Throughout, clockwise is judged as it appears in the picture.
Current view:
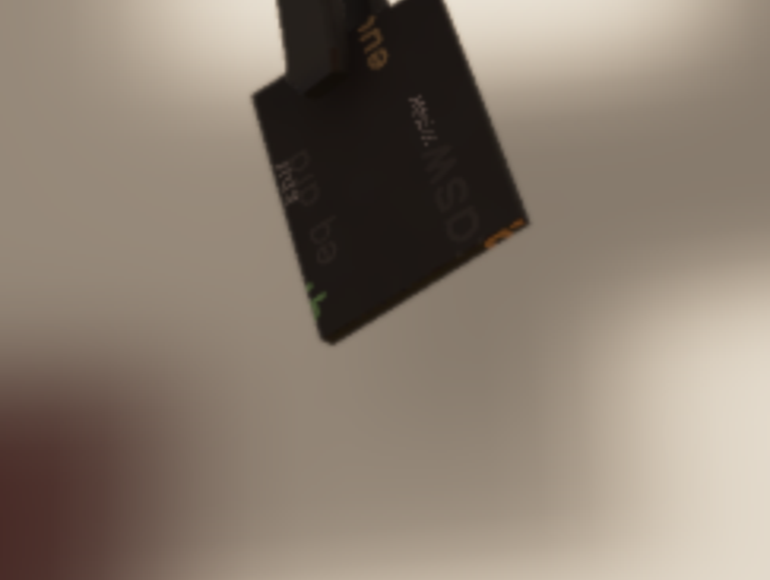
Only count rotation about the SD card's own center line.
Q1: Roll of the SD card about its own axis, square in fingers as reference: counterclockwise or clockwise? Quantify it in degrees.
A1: Clockwise, 15°

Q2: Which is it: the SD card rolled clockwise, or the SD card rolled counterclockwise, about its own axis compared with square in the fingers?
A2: Clockwise
